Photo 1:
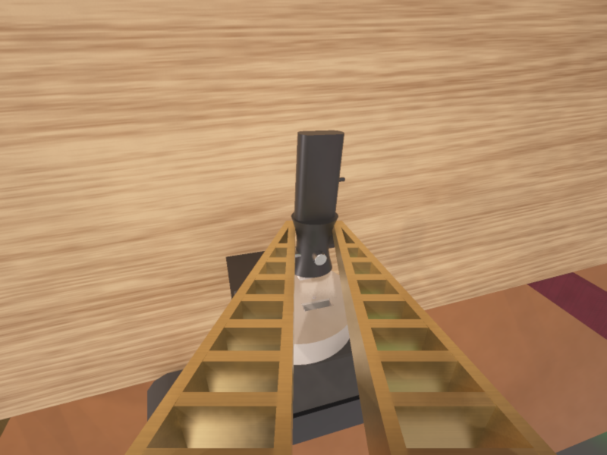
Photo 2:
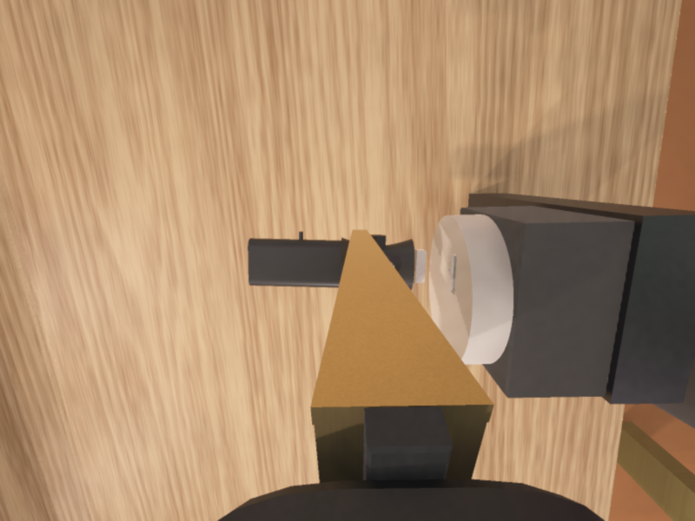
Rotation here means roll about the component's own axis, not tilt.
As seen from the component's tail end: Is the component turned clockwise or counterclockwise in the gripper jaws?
counterclockwise
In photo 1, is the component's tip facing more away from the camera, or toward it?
away
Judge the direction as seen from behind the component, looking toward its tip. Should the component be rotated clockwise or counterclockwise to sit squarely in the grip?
clockwise
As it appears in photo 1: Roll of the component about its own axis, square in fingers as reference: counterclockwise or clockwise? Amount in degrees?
20° counterclockwise
